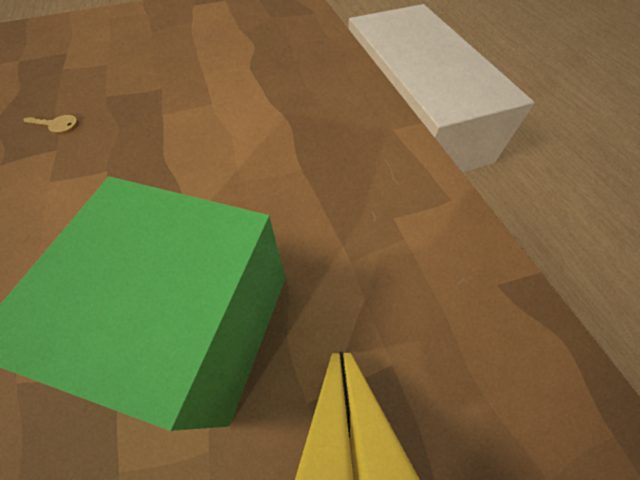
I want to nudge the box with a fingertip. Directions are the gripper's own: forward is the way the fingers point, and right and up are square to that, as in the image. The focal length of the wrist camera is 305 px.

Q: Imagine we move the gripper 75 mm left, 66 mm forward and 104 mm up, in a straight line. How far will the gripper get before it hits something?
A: About 54 mm
